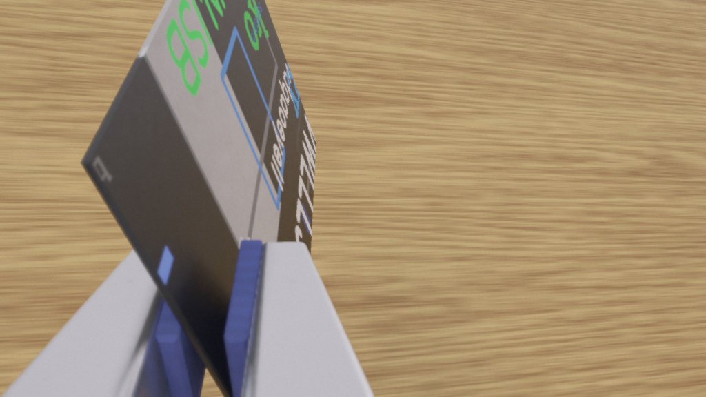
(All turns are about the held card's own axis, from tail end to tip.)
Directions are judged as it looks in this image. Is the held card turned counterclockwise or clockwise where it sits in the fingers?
counterclockwise
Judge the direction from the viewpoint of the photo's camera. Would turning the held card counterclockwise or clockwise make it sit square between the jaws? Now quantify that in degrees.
16 deg clockwise
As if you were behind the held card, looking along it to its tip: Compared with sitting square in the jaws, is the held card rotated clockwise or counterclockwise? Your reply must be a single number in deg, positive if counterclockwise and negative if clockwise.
16
